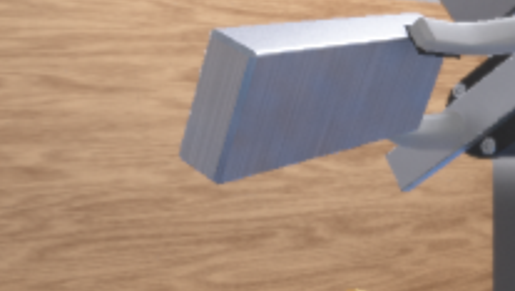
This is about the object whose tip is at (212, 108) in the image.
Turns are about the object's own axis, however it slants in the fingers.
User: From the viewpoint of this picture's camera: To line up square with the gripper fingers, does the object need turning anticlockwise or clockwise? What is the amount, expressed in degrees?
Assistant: 30° clockwise
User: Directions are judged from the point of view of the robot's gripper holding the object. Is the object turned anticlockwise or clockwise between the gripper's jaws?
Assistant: clockwise
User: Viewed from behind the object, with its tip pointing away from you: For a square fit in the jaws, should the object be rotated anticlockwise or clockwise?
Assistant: anticlockwise
